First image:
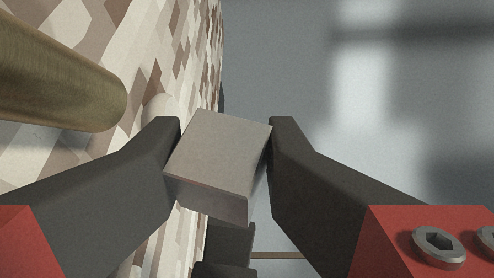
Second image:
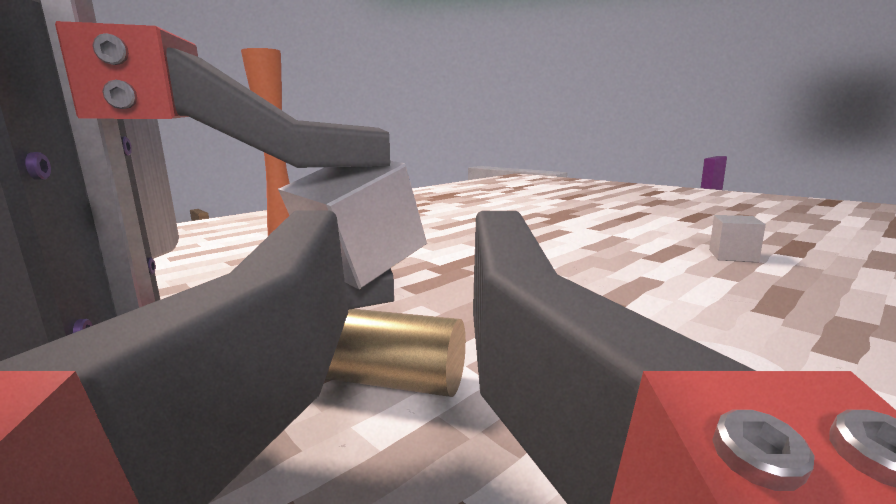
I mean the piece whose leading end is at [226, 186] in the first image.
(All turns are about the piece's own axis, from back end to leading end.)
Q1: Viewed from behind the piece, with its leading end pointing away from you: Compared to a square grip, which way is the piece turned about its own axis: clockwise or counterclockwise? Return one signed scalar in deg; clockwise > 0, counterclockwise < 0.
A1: 18
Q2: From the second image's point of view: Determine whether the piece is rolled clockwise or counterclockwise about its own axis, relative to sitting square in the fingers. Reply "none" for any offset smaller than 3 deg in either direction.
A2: counterclockwise
